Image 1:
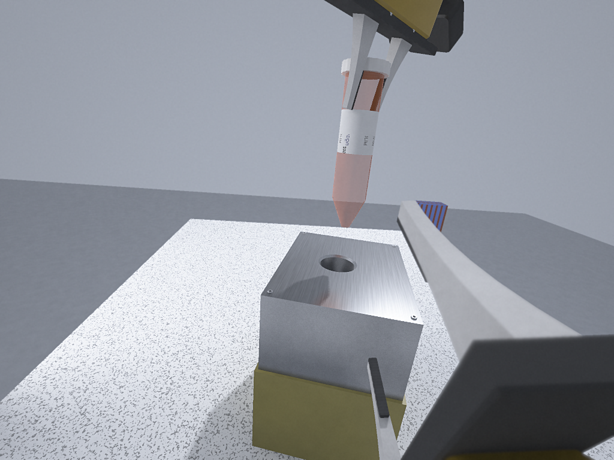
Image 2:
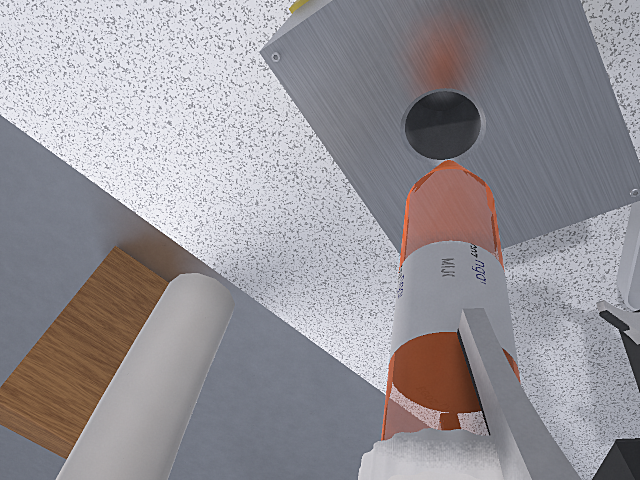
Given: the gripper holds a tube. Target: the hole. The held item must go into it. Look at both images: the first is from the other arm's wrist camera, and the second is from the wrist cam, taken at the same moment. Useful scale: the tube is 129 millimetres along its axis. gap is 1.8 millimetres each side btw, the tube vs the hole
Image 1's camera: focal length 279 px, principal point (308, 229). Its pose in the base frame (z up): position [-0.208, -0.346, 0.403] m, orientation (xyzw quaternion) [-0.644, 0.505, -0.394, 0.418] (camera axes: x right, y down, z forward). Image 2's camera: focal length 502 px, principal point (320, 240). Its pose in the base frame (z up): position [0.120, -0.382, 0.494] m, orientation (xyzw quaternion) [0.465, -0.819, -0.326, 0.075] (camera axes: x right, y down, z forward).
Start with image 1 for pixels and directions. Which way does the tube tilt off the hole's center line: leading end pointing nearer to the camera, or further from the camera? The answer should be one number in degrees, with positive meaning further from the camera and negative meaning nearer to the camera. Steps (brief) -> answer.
If it were straight, the tube would be seen about 72° from end-on
It's seen about 72° from end-on
Its tail end leans 72 - 72 = 0°
Final answer: 0
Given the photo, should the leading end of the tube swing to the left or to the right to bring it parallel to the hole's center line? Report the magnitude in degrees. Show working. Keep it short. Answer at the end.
Leading end at (345, 226)
50 mm back along its center line: (352, 170)
If it were straight, that would be at (352, 170)
The difference has a component of 0.5 px to the left
At about 1.2 px/mm, that's 0.5 / 1.2 = 0.4 mm
Its tail end leans asin(0.4 / 50) = 0° that way
Final answer: 0 degrees
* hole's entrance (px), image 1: (337, 262)
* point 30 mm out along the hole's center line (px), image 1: (341, 233)
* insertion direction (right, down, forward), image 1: [-0.09, 0.94, 0.34]
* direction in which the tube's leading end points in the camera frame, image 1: [-0.08, 0.94, 0.33]
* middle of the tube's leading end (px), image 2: (448, 168)
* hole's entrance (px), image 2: (442, 129)
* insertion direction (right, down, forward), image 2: [0.18, -0.60, 0.78]
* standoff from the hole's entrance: 37.0 mm
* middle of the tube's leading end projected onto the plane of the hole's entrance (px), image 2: (447, 126)
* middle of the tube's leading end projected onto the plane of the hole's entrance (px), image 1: (340, 263)
